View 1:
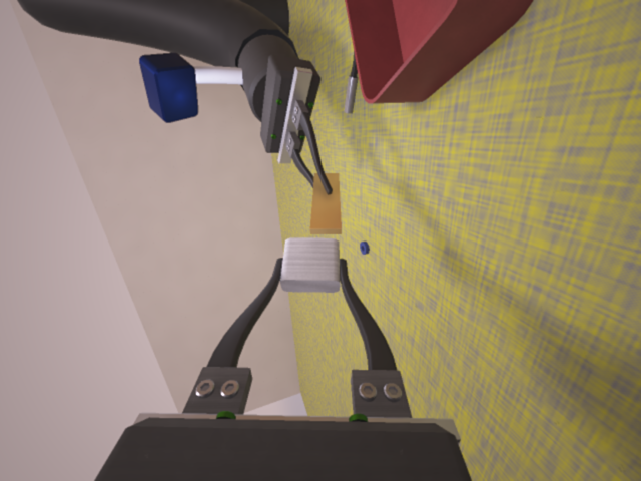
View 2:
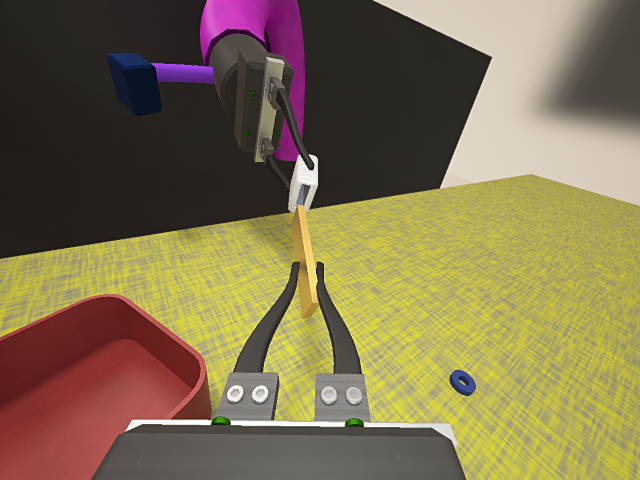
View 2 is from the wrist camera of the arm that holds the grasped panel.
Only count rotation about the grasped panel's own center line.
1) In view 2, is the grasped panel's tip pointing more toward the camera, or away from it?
Away
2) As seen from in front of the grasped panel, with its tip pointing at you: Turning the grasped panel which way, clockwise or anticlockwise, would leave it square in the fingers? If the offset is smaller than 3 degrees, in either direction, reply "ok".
Clockwise
